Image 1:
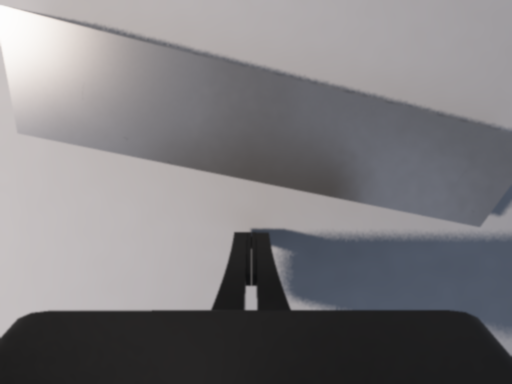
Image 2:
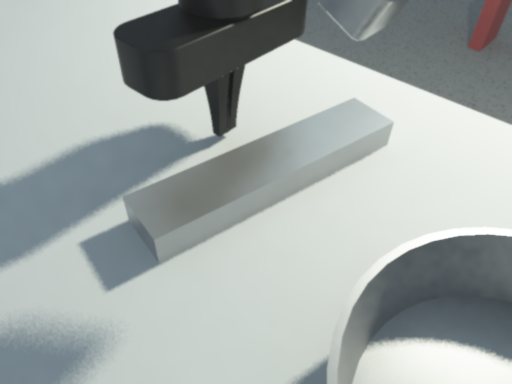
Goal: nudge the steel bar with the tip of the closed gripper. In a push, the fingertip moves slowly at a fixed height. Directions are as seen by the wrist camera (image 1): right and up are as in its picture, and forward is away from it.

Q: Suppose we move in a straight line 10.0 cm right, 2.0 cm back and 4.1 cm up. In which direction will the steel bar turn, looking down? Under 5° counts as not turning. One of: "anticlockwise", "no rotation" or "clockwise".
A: anticlockwise
